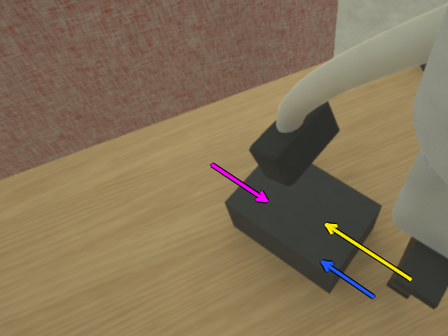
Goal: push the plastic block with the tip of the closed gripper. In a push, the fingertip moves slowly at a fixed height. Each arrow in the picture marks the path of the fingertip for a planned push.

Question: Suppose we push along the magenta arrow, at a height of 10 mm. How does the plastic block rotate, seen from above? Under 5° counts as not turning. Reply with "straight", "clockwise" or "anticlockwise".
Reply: straight
